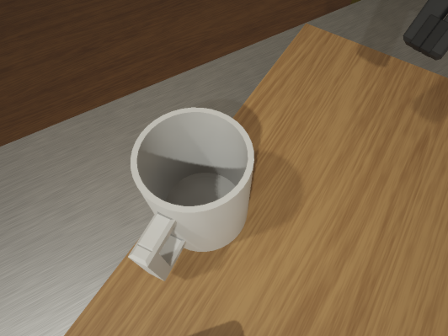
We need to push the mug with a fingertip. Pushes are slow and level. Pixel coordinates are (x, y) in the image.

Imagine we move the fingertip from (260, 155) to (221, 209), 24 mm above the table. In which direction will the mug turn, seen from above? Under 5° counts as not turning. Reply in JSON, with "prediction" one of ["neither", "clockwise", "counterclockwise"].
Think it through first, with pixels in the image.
In the image, it goes mostly down.
The center of mass is at (195, 197). Projected to the push's height, it's at (197, 203).
The push's line passes right of the center of mass.
Pushing down, right of the center of mass, turns it clockwise.
Answer: {"prediction": "clockwise"}
